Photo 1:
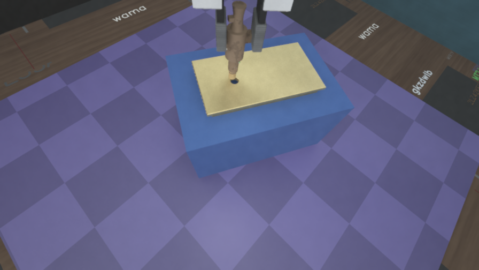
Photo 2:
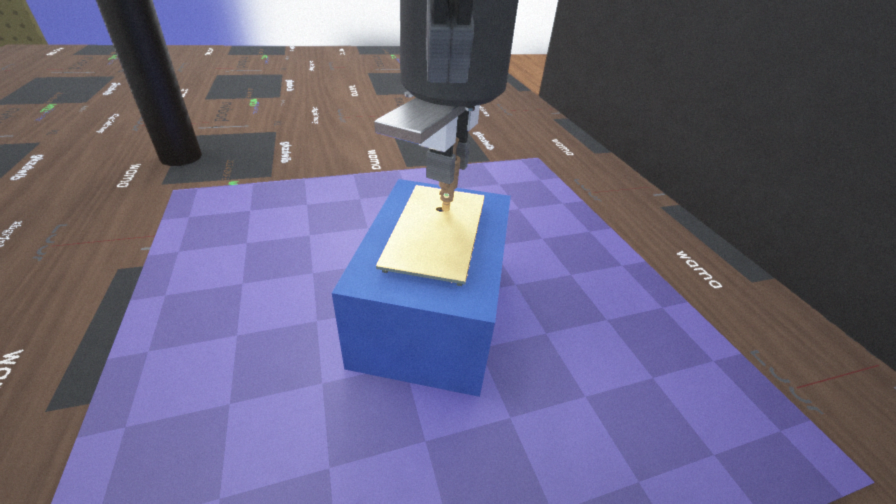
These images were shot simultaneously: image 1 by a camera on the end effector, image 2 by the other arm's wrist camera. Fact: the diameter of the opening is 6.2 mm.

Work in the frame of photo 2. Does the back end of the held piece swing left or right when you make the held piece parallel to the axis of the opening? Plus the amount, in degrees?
1° left
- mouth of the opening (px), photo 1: [234, 80]
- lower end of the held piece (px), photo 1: [232, 76]
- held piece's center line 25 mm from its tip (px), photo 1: [235, 47]
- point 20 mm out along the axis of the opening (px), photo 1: [235, 59]
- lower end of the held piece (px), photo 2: [445, 209]
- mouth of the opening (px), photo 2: [440, 209]
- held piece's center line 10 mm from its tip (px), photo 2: [447, 196]
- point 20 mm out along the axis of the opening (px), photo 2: [441, 183]
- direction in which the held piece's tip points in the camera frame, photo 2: [-0.08, 0.73, 0.67]
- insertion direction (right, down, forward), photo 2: [-0.06, 0.77, 0.63]
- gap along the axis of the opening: 0.3 mm
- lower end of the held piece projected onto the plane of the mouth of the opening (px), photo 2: [445, 209]
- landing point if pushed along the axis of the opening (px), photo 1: [232, 77]
